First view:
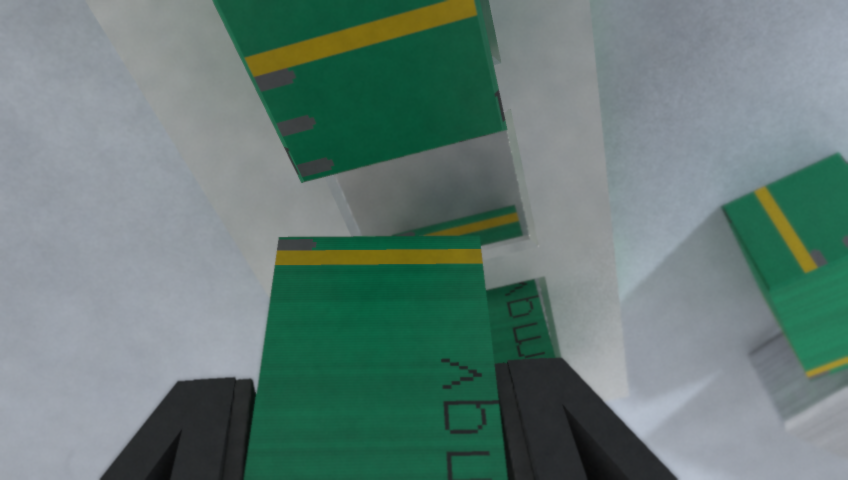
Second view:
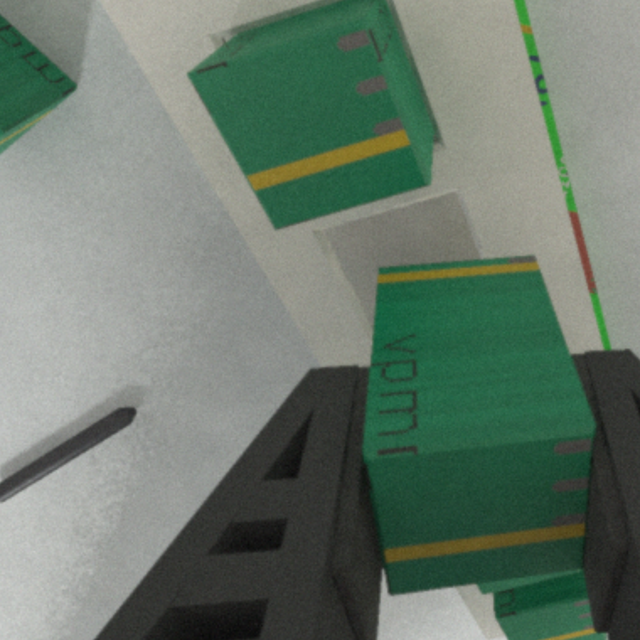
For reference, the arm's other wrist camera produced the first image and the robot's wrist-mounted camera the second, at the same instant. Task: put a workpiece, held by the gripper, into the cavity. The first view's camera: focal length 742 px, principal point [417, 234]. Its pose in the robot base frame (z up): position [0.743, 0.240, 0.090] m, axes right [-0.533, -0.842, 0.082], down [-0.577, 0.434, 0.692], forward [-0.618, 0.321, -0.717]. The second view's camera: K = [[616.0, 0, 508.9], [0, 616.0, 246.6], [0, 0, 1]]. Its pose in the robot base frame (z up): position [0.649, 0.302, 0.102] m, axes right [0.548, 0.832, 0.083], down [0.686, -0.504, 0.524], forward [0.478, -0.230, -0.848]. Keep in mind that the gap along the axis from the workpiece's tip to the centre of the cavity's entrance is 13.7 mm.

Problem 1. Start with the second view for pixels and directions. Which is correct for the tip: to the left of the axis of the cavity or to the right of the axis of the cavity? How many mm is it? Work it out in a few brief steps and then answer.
Tip at [461, 322], cavity at [412, 270]
Gap along the axis ≈ 13.7 mm
Pushed straight in, it lands at [459, 266]
Its miss has a component of 47.2 px right
Scale that way ≈ 6.59 px/mm
Offset = 47.2 / 6.59 = 7.2 mm
=> Right, 7.2 mm
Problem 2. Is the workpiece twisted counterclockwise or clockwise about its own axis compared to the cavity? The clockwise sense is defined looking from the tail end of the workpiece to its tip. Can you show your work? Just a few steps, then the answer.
Across its tip, its midline runs from [390, 328] to [530, 316]
Matched to the cavity, that would run from [395, 343] to [527, 301]
So it's rolled about 15° clockwise
=> Clockwise
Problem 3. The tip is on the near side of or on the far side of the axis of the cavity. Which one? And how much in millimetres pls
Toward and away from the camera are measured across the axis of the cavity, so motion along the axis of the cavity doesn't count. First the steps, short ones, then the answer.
The second view: tip at [461, 322], cavity at [412, 270]
The first view: tip at [381, 295], cavity at [435, 206]
Let g be the gap along the axis, d the offset away from the second view's camera, and s the offset to the right in the second view
s ≈ 7.2 mm
In the second view it looks 6.4 mm out along the axis: 0.56 g + 0.83 d - 0.06 s = 6.4
In the first view it looks 8.7 mm out along the axis: 0.67 g - 0.72 d - 0.17 s = 8.7
Solving: g = 13.7 mm, d = -1.0 mm
=> Near side, 1.0 mm
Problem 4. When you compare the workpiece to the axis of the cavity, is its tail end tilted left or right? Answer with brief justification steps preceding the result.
Tip at [461, 322]
30 mm back along its center line: [485, 514]
If it were straight, that would be at [466, 524]
The difference has a component of 17.2 px right
At about 10.79 px/mm, that's 17.2 / 10.79 = 1.6 mm
Its tail end leans asin(1.6 / 30) = 3° that way, so its tip points left
=> Right
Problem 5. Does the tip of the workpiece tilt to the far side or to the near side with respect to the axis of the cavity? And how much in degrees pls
Far side, 3°
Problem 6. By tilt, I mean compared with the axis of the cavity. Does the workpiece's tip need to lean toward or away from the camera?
It needs to lean toward the camera.
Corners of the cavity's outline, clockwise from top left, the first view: [326, 163], [504, 117], [531, 243], [378, 280]
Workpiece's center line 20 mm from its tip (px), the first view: [379, 469]
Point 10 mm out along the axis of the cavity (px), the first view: [444, 265]
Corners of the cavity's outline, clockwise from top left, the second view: [319, 233], [456, 193], [496, 304], [374, 337]
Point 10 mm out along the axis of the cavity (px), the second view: [408, 310]
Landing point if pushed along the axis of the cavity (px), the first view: [376, 211]
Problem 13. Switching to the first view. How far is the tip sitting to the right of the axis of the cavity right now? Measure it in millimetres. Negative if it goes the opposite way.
-7.2
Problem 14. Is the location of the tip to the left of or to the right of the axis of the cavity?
Left
